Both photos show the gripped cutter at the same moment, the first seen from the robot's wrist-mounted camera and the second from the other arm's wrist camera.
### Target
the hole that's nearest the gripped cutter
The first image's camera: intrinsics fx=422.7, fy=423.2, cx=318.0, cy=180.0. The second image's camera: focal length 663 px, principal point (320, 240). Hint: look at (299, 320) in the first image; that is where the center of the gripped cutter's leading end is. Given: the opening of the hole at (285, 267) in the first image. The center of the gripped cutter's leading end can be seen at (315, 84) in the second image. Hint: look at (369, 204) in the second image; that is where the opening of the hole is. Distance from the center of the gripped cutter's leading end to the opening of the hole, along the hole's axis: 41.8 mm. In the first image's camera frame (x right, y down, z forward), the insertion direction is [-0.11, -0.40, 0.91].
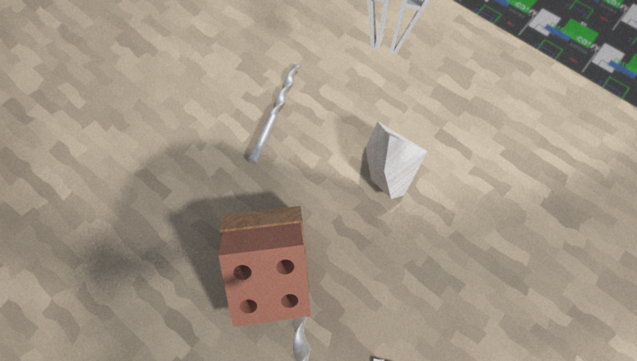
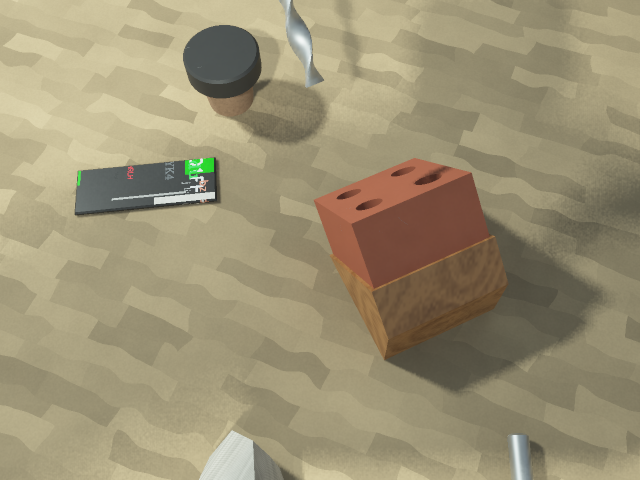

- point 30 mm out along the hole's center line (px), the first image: (287, 307)
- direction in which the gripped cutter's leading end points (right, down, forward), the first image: [-0.11, -0.40, 0.91]
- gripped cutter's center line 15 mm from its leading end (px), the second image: (298, 34)
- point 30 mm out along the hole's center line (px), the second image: (339, 115)
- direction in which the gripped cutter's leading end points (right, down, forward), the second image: [0.33, 0.90, 0.30]
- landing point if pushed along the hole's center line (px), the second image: (358, 210)
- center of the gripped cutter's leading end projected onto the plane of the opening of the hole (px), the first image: (293, 262)

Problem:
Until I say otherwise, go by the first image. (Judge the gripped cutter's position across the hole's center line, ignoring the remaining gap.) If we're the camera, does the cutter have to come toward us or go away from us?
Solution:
away from us

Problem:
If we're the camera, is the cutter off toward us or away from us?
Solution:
toward us

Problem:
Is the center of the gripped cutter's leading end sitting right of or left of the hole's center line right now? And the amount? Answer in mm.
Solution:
4.4 mm right

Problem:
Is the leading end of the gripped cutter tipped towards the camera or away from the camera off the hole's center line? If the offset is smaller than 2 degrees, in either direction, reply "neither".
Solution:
neither

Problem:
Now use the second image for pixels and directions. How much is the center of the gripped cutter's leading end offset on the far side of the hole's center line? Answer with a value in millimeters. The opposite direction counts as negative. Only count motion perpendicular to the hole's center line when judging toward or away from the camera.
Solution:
-3.2
